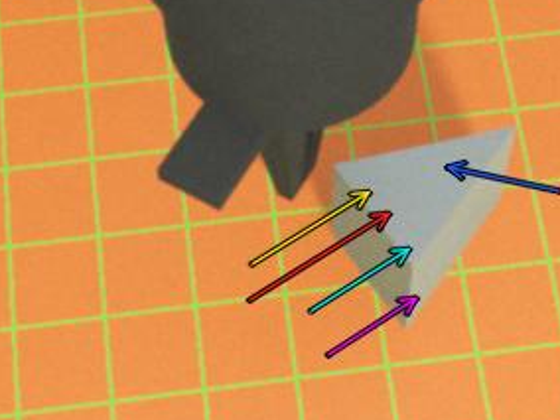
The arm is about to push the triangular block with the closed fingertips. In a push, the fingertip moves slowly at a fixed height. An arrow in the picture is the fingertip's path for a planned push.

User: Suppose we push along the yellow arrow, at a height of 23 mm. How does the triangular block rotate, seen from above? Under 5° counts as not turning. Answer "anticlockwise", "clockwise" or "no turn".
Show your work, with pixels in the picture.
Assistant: The push goes from [251, 264] to [368, 192].
In the picture, it goes mostly right.
The center of mass is at [416, 220].
The push's line passes above the center of mass.
Pushing right, above the center of mass, turns it clockwise.
Answer: clockwise
